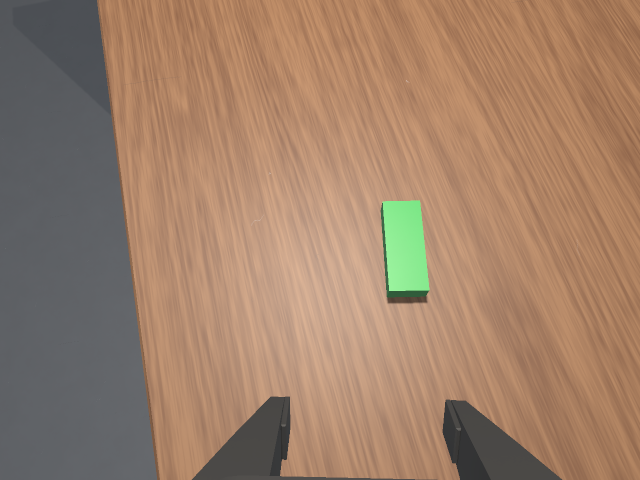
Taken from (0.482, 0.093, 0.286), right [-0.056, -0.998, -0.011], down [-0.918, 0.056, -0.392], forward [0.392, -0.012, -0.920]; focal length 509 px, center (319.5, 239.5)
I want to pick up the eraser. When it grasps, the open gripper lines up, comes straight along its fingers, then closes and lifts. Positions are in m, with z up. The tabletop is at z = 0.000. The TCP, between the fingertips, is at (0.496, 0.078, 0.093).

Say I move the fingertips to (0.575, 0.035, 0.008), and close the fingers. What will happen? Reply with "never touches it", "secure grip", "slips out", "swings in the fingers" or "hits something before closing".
secure grip

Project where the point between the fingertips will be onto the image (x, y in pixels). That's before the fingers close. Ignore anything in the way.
(417, 276)

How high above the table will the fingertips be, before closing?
0.008 m

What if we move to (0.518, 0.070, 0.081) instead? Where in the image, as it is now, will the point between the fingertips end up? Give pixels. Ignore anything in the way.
(378, 355)

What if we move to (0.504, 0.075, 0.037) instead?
(361, 403)
